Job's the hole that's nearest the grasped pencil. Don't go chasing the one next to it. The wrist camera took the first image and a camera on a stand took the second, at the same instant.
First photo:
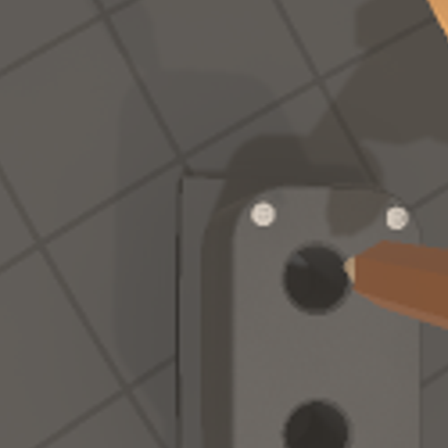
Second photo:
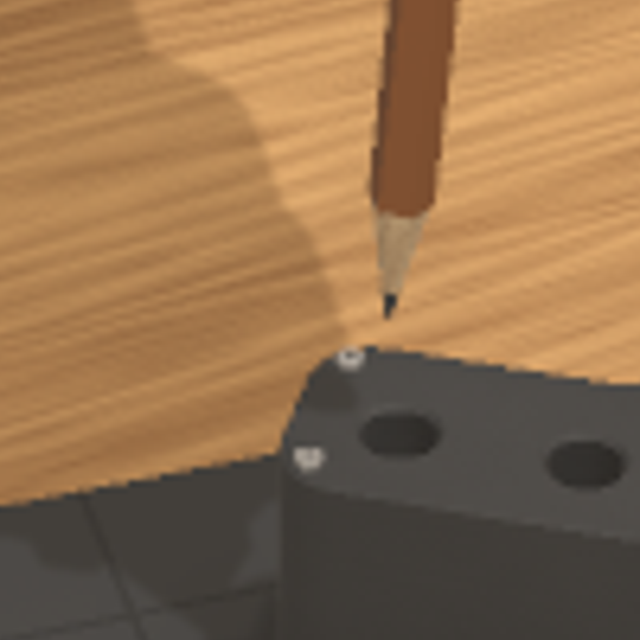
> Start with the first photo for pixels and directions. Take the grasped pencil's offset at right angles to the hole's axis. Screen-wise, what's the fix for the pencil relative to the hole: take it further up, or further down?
Take it further down on the screen.
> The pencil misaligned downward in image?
No
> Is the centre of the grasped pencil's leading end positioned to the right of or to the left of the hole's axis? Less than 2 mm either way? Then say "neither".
neither
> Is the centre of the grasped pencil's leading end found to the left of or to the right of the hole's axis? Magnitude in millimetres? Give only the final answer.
Right, 0.1 mm
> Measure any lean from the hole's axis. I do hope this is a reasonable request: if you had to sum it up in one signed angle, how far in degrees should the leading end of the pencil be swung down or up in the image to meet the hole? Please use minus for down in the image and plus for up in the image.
-4°
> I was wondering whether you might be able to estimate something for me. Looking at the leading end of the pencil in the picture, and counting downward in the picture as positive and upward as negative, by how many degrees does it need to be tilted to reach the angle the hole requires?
+4°
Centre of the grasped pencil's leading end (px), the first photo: (345, 265)
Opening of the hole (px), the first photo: (317, 278)
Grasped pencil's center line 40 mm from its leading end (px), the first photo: (423, 283)
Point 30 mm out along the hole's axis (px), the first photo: (359, 277)
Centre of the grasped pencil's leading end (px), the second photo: (388, 316)
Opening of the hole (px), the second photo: (399, 430)
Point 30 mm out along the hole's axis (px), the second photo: (403, 266)
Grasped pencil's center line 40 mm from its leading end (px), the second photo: (413, 88)
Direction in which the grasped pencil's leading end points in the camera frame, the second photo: [-0.11, 0.84, 0.53]
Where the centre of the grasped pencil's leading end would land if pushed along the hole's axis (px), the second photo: (385, 428)
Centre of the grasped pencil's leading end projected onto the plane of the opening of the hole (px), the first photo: (318, 266)
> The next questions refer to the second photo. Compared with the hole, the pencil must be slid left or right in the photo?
Right
